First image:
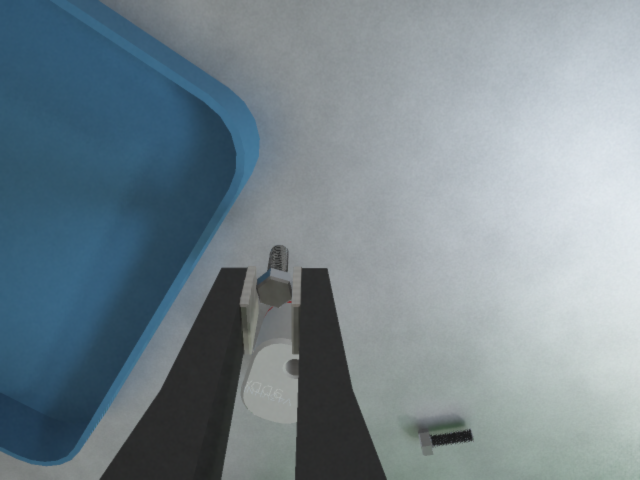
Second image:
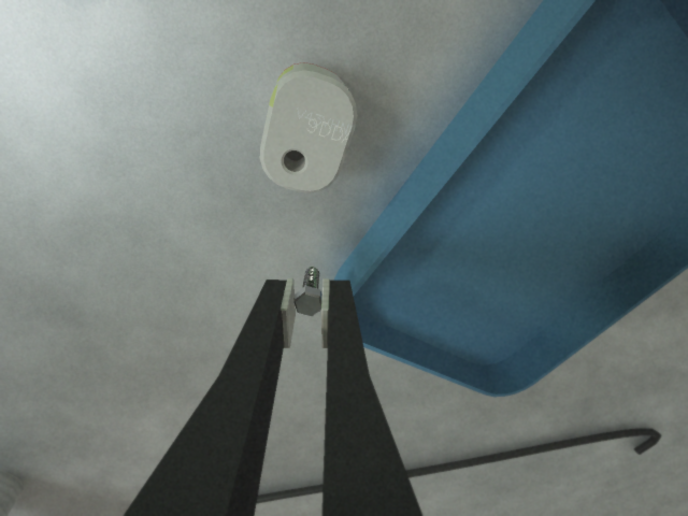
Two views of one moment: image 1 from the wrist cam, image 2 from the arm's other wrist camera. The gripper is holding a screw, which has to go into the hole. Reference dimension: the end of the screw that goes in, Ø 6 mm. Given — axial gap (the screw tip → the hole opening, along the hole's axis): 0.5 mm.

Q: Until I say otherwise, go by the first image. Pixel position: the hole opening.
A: (295, 368)
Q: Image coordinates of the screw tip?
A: (279, 252)
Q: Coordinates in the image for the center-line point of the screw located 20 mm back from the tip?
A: (275, 288)
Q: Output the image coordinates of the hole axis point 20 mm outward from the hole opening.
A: (287, 410)
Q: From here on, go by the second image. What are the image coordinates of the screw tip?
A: (312, 272)
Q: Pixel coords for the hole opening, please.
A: (294, 162)
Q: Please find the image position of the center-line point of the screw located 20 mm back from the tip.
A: (308, 301)
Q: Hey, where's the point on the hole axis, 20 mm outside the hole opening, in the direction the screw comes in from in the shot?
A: (293, 185)
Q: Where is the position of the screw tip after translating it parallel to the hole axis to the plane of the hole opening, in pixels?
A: (312, 271)
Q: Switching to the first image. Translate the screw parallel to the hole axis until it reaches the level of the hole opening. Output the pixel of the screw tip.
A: (279, 251)
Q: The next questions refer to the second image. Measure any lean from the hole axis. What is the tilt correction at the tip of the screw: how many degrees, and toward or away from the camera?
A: 5.2° toward the camera
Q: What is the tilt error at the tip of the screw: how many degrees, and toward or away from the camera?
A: 5.2° away from the camera
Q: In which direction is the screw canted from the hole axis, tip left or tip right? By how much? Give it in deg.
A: right, 5.0°
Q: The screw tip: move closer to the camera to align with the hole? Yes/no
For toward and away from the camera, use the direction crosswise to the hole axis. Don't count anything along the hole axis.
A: yes
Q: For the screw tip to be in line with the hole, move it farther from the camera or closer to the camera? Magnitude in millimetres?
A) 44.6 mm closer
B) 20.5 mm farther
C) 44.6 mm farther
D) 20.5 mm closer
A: A
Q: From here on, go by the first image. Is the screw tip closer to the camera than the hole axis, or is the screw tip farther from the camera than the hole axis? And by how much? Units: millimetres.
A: closer, 42.6 mm
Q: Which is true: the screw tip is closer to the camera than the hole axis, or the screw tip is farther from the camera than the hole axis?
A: closer
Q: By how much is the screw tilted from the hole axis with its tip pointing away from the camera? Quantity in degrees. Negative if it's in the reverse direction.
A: -4.1
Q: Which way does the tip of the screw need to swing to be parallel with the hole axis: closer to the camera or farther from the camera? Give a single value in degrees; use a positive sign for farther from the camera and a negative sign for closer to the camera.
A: +4.1
